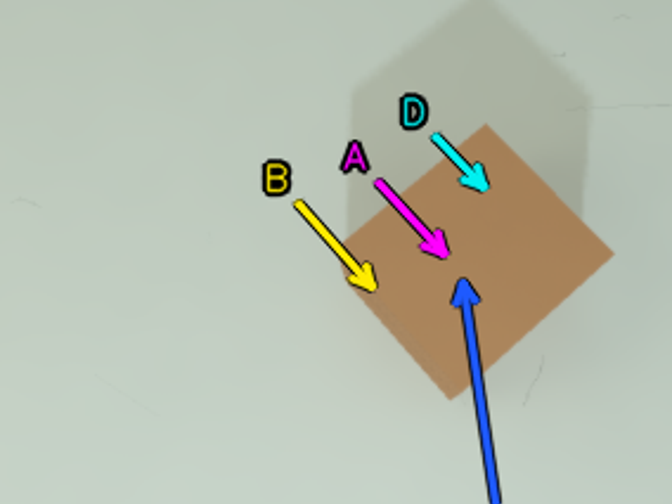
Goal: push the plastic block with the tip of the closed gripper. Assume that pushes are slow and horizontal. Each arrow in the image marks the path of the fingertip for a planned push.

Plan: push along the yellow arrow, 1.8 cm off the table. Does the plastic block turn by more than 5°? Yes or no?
Yes
